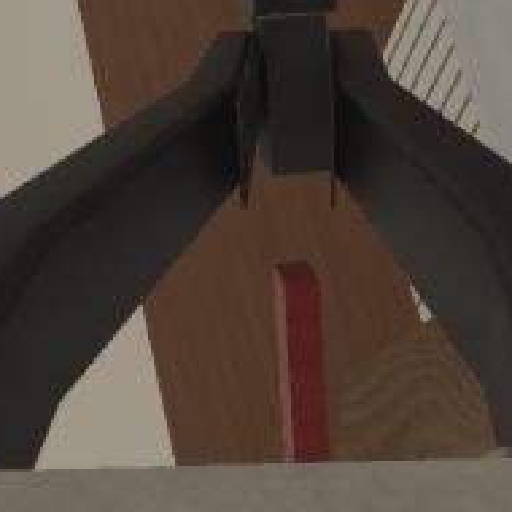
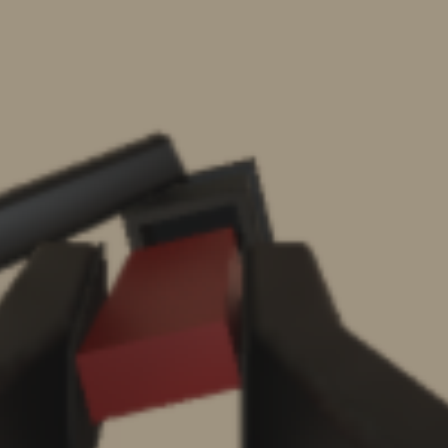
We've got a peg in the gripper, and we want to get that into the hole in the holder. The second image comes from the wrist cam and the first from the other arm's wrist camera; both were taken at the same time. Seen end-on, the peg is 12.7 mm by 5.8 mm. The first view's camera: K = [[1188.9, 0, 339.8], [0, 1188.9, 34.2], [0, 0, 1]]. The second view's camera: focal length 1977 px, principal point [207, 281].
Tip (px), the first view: [295, 271]
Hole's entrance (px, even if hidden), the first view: [295, 165]
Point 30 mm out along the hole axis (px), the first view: [306, 341]
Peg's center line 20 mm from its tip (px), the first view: [302, 388]
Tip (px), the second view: [186, 262]
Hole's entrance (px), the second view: [192, 237]
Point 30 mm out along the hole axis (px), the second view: [184, 263]
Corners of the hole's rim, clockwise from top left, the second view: [138, 226], [235, 202], [246, 248], [149, 271]
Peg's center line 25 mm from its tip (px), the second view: [180, 288]
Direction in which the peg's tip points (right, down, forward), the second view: [0.02, -0.12, 0.99]
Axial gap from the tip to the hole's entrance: 17.8 mm
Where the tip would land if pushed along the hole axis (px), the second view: [191, 246]
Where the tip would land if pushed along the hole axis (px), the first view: [289, 166]

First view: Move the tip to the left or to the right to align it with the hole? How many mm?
1.1 mm right

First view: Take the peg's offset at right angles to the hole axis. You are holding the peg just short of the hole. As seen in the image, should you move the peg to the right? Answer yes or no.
Yes

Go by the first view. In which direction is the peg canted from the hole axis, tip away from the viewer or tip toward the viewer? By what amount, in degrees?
0.2° toward

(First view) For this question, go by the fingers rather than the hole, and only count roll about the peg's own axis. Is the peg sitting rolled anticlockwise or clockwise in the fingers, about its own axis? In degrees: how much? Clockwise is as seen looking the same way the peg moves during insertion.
13.6° anticlockwise

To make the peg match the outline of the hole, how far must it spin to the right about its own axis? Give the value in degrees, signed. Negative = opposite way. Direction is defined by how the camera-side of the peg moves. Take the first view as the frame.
0.0
